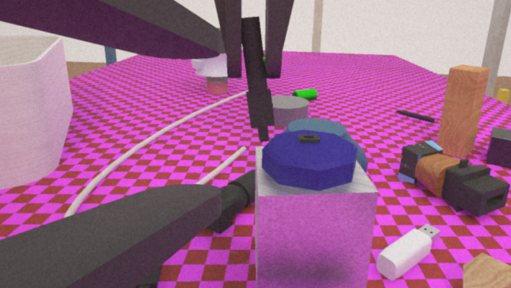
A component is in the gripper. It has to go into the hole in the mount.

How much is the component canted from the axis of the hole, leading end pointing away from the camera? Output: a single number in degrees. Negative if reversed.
1.5

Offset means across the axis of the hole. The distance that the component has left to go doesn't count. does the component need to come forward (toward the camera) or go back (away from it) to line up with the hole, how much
back, 18.6 mm

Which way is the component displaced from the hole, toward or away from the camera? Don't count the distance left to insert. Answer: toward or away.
toward

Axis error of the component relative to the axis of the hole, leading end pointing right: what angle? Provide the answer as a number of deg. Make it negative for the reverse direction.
7.4

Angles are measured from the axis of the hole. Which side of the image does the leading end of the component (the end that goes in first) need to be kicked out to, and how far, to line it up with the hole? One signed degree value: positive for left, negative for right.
7.4°

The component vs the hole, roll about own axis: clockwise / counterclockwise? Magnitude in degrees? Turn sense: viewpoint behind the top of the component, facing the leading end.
Can't tell exactly from this view: somewhere between 22.0° clockwise and 23.0° counterclockwise. A closer look or another angle would help.
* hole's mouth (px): (308, 136)
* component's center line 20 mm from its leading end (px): (258, 91)
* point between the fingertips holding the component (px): (253, 77)
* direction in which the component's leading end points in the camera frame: [0.08, 0.95, 0.32]
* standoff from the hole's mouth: 4.9 mm
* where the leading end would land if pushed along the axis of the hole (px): (264, 152)
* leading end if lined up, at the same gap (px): (309, 126)
